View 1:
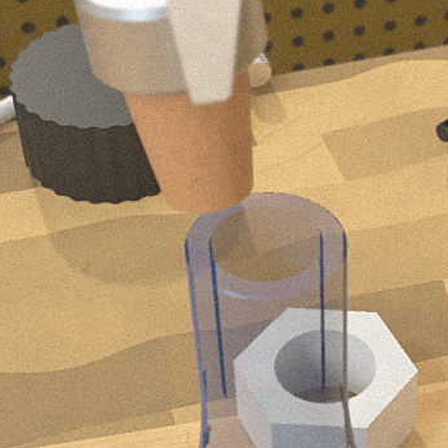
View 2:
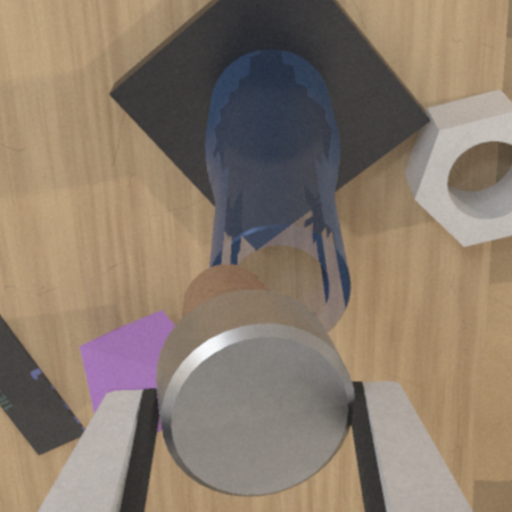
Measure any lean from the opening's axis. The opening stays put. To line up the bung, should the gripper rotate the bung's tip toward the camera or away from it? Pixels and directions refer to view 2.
Rotate the tip 6° toward the camera.

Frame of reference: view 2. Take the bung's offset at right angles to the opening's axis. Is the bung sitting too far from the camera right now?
No

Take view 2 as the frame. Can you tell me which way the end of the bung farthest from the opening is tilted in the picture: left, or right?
Right

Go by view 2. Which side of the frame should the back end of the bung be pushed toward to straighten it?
Left

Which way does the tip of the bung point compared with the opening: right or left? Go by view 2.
Left

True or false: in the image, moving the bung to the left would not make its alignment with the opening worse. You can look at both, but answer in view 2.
False

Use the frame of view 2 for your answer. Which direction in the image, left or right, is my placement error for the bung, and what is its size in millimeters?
Left, 8 mm

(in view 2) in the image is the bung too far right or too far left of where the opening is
too far left
